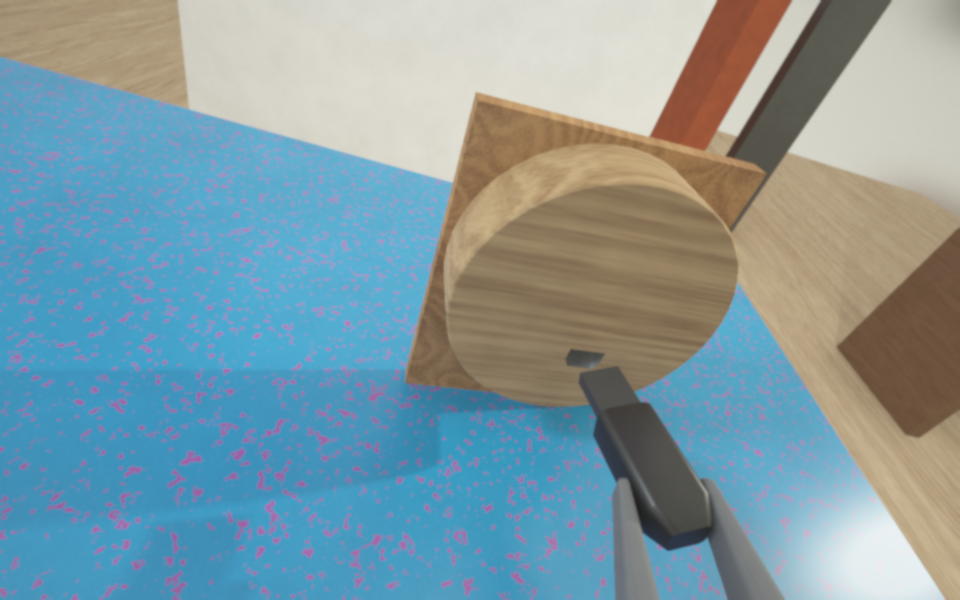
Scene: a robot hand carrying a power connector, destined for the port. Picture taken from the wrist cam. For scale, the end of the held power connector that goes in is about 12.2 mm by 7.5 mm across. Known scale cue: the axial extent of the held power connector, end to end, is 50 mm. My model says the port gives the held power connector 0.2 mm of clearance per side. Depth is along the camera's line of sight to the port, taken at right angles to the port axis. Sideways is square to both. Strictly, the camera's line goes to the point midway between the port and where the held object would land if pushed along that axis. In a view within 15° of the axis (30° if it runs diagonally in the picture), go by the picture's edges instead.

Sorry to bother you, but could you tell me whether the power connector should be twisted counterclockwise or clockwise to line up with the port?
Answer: Clockwise
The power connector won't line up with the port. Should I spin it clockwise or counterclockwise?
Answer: Spin it 15.4° clockwise.
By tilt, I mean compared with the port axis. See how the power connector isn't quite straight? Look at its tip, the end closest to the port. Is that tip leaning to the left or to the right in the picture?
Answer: Left
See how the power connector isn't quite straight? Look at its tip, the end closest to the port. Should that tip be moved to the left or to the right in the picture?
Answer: Right
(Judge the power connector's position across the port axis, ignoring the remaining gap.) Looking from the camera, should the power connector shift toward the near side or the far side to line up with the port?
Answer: Far side
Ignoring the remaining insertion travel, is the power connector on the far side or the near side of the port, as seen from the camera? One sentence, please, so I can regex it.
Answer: It is on the near side.
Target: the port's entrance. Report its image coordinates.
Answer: (583, 359)
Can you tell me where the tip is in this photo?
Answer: (597, 377)
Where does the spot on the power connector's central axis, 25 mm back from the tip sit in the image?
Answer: (635, 445)
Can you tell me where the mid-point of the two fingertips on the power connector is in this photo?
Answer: (660, 485)
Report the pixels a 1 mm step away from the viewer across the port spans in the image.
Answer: 2.0
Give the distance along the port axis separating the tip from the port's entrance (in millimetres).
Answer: 11.0
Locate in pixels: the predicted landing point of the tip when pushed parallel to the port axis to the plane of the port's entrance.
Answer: (587, 351)
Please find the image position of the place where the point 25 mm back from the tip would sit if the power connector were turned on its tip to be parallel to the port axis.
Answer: (623, 449)
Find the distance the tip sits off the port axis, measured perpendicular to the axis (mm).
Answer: 3.8
